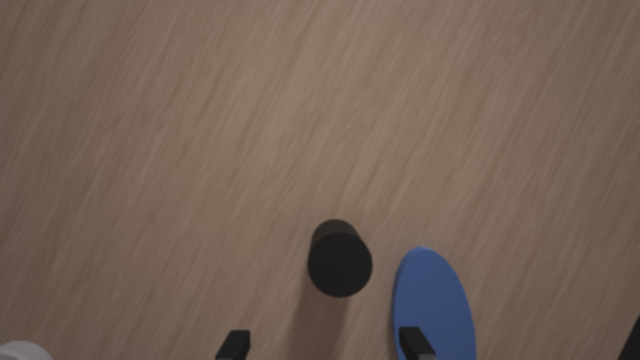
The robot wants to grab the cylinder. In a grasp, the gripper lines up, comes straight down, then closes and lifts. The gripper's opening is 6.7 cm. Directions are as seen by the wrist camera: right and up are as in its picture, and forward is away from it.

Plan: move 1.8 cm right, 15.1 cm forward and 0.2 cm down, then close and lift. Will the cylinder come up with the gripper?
Yes

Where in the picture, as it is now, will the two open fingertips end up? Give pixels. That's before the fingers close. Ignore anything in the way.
(306, 253) and (373, 252)

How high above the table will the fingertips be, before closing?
4.6 cm

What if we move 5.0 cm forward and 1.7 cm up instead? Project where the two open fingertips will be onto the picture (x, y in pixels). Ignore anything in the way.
(270, 266) and (376, 264)
